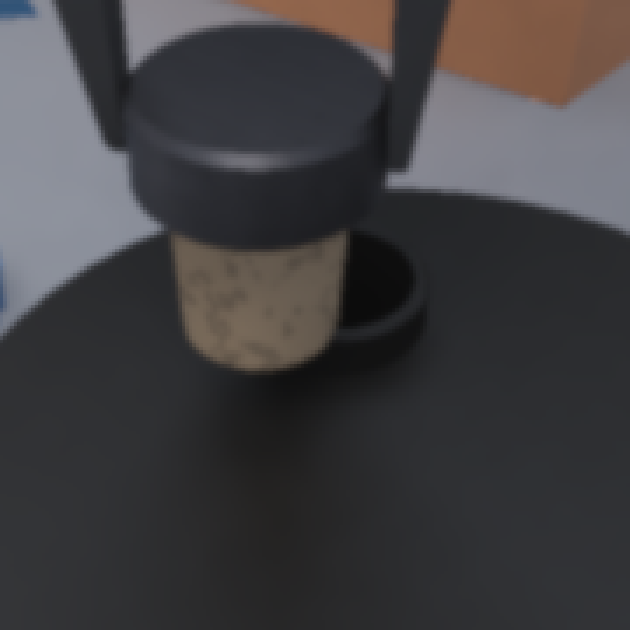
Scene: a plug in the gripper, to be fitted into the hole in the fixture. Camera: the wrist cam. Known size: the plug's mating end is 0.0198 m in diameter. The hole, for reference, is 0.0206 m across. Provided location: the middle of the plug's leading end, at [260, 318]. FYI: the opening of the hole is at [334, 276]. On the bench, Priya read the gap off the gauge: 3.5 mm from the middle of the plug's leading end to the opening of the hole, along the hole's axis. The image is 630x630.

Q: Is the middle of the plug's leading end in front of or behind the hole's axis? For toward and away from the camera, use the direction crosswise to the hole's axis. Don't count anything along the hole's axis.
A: in front
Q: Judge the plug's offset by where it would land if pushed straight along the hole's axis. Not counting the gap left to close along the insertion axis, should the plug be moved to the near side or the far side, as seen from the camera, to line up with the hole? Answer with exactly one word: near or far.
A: far
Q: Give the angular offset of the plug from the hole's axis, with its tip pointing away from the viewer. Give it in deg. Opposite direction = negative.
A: 0
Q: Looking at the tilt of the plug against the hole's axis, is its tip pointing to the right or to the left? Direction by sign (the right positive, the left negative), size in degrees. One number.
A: -2
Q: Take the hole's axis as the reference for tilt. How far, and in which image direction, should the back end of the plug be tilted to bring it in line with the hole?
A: 2° to the left
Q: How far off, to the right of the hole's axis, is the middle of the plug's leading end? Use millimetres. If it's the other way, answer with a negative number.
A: -9.2
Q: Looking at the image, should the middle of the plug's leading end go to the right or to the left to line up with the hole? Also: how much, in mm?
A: 9.2 mm right
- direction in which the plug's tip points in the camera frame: [0.00, 0.68, 0.73]
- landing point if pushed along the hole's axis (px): [261, 340]
